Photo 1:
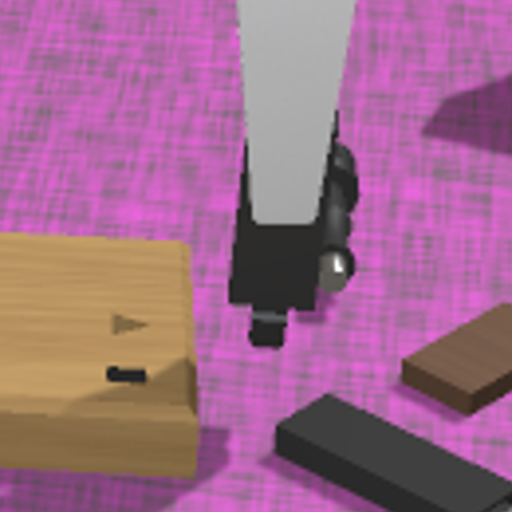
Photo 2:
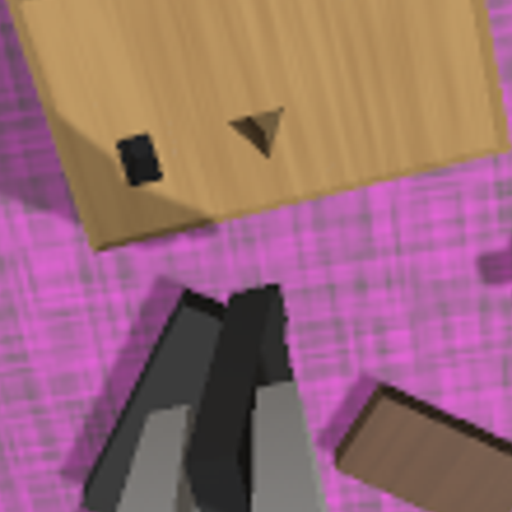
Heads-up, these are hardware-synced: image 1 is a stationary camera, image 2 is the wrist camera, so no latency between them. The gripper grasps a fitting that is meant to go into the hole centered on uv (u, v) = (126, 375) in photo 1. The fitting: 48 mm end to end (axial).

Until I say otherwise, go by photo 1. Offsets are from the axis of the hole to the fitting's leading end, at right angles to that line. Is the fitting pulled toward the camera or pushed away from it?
pushed
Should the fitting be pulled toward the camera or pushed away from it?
pulled
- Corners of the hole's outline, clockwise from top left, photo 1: (106, 366), (146, 368), (147, 383), (106, 381)
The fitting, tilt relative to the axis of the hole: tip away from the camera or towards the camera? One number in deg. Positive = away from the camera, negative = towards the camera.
8.2
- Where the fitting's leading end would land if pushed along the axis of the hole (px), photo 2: (271, 297)
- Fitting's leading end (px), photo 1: (265, 343)
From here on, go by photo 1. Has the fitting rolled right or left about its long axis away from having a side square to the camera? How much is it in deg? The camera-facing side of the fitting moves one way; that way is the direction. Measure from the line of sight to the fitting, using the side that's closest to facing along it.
Unclear from this view: probably between 20.0 degrees left and 28.0 degrees right. I'd look again from closer, or from another side.
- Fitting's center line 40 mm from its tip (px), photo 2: (232, 472)
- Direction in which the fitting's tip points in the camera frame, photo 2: [0.13, -0.55, 0.83]
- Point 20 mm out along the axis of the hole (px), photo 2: (131, 224)
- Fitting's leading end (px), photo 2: (271, 298)
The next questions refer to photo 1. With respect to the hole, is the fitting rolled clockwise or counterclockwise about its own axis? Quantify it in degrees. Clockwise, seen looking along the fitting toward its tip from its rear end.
Clockwise, 3.1 degrees
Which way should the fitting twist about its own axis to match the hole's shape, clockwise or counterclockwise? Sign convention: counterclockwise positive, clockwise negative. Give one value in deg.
3.1
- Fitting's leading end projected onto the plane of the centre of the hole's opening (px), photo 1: (265, 345)
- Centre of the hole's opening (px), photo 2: (139, 160)
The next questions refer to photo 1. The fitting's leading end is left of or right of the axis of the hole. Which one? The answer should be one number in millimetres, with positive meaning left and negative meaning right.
-21.9
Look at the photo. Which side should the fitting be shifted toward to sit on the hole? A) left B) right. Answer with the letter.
A
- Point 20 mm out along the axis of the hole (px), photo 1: (134, 271)
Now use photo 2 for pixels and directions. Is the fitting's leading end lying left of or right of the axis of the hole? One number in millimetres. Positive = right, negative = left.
17.2
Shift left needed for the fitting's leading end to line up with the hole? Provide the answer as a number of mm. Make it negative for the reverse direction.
17.2
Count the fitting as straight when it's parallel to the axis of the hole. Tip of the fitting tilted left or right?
Right
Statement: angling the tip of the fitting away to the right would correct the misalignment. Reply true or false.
false
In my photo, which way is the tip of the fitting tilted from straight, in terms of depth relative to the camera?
Toward the camera
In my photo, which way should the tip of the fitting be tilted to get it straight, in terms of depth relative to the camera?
Away from the camera
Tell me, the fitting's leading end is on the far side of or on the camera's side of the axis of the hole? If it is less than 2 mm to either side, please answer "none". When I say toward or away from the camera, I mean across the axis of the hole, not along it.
Far side
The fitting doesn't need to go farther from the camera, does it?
No, it doesn't.
